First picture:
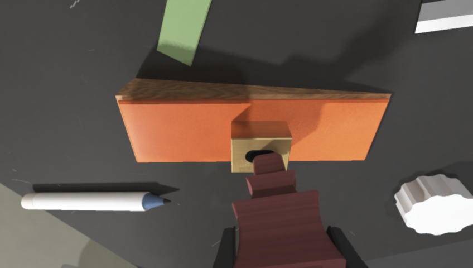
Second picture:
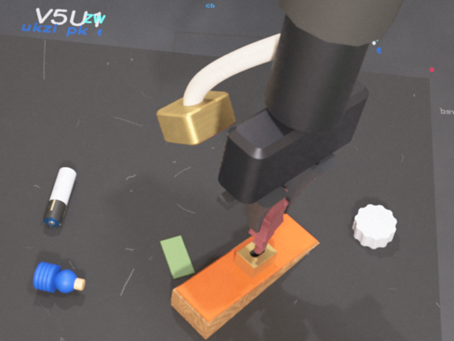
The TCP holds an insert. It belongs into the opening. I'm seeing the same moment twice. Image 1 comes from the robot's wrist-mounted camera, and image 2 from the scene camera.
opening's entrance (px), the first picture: (260, 156)
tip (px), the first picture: (267, 159)
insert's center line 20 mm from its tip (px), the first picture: (274, 195)
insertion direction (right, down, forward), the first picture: [-0.01, -0.57, 0.82]
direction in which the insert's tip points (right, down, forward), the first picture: [0.00, -0.56, 0.83]
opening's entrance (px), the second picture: (257, 251)
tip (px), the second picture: (260, 248)
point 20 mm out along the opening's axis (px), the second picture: (262, 235)
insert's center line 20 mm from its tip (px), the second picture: (264, 231)
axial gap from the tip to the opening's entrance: 2.0 mm
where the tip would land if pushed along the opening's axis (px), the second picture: (259, 249)
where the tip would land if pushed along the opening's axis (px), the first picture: (266, 156)
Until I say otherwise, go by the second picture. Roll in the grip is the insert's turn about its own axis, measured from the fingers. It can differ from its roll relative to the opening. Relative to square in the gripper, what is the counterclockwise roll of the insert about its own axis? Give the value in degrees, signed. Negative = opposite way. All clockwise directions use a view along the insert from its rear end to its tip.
12
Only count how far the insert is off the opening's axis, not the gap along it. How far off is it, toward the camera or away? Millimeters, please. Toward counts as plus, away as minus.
-2.3 mm
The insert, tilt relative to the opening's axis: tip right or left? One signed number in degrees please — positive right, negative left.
1
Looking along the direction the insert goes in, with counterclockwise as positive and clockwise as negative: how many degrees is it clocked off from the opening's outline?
12°
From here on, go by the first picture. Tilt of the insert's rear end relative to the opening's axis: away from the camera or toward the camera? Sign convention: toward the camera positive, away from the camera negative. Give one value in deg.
1
